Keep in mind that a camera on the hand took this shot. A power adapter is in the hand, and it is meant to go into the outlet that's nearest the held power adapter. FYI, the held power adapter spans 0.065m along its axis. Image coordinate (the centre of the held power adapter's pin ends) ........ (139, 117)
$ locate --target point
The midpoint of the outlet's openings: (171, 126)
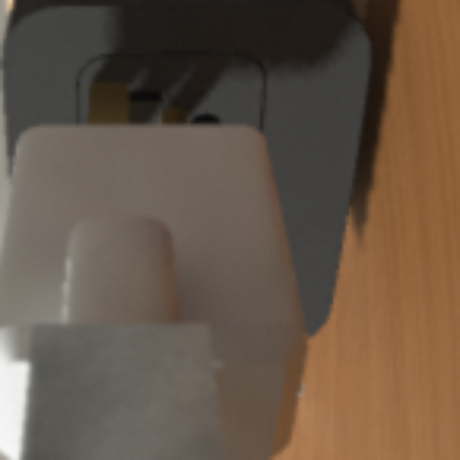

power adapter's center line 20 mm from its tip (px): (141, 189)
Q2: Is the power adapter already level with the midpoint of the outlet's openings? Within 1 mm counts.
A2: yes
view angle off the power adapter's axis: 34°
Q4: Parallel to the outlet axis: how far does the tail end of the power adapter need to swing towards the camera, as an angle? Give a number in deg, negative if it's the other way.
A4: 0
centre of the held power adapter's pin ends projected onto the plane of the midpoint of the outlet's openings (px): (139, 116)
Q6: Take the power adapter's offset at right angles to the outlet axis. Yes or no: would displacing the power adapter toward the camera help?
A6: No
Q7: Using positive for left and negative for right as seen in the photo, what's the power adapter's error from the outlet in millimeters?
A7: +5.3 mm
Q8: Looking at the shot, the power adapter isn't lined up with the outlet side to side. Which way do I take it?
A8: Right
